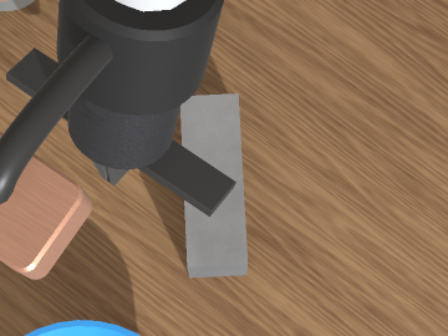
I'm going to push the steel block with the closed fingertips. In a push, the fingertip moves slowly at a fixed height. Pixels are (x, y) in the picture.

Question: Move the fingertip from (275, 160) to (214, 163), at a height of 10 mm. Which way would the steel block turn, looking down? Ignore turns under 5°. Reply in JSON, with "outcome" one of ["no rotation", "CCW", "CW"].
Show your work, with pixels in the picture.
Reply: In the picture, it goes mostly left.
The center of mass is at (213, 186).
The push's line passes above the center of mass.
Pushing left, above the center of mass, turns it counterclockwise.
Answer: {"outcome": "CCW"}
